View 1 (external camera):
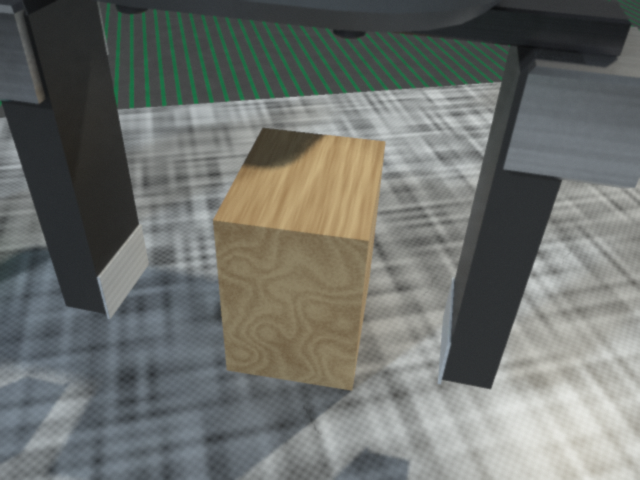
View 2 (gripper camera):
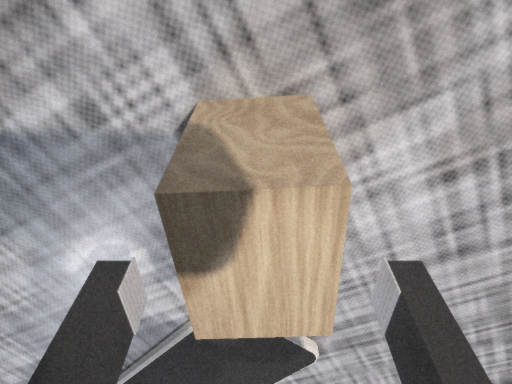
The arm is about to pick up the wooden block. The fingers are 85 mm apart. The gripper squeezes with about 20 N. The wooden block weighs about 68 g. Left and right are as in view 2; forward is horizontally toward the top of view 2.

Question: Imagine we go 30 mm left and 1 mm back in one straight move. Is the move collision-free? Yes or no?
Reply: No
